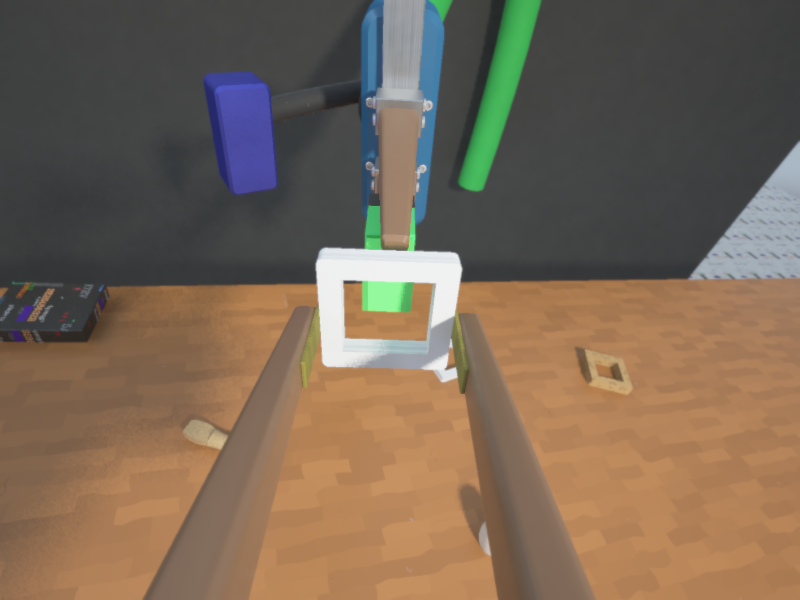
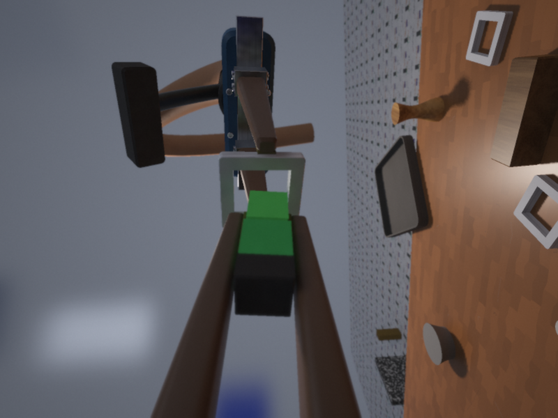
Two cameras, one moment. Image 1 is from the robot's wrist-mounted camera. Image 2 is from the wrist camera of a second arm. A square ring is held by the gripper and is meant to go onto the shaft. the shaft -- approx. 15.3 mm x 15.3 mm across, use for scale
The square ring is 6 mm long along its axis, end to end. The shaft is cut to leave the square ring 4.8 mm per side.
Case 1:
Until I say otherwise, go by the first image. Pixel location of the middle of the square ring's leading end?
(387, 306)
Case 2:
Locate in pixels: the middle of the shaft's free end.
(387, 297)
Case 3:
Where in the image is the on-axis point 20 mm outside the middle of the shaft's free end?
(385, 346)
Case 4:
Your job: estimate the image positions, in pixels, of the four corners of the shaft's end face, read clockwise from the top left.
(368, 281), (407, 283), (405, 312), (367, 310)
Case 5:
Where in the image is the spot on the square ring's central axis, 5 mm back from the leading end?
(386, 317)
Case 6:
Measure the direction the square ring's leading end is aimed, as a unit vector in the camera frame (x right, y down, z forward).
[-0.01, -0.56, 0.83]
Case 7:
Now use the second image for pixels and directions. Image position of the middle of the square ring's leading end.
(261, 195)
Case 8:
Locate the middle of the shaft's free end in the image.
(268, 204)
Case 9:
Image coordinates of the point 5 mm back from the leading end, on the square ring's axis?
(260, 189)
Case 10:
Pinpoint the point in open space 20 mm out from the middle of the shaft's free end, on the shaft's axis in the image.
(269, 182)
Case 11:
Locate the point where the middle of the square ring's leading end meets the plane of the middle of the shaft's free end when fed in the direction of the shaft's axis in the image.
(260, 204)
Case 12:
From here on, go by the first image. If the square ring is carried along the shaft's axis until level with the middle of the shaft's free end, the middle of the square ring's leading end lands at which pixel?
(387, 289)
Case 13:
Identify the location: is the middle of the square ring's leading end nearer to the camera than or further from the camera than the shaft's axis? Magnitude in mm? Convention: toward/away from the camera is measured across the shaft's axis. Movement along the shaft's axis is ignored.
3 mm nearer
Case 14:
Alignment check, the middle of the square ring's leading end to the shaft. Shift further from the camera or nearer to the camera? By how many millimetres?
3 mm further
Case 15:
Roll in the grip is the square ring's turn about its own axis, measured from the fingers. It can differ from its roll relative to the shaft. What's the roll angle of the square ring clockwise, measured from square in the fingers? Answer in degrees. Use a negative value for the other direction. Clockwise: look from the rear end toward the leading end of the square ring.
0
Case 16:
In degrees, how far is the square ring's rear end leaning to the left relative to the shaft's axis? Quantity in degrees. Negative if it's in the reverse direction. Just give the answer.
-1
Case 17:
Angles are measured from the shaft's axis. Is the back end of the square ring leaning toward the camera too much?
Yes
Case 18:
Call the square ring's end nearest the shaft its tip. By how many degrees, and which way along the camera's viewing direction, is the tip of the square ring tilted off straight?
7° away from the camera
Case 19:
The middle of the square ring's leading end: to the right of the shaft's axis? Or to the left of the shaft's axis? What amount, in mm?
0 mm
